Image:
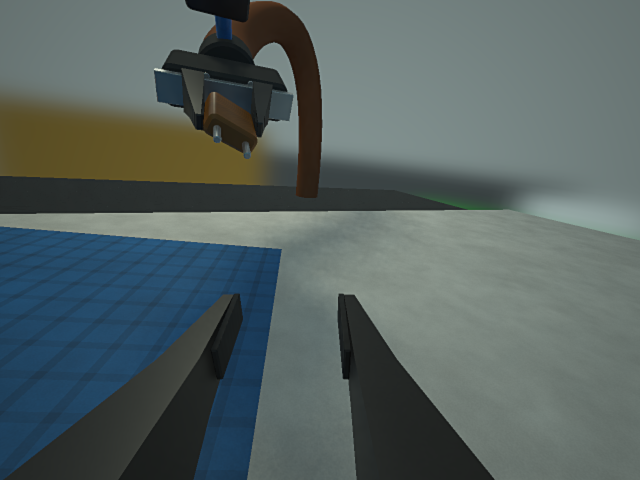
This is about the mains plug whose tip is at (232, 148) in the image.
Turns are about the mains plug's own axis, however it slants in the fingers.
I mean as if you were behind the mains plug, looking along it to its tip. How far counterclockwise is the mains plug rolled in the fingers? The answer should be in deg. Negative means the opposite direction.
25.2
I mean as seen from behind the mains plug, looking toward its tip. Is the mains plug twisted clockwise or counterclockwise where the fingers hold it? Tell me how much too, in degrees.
Counterclockwise, 25.2 deg
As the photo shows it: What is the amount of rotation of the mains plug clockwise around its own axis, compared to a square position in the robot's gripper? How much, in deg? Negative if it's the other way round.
25.2
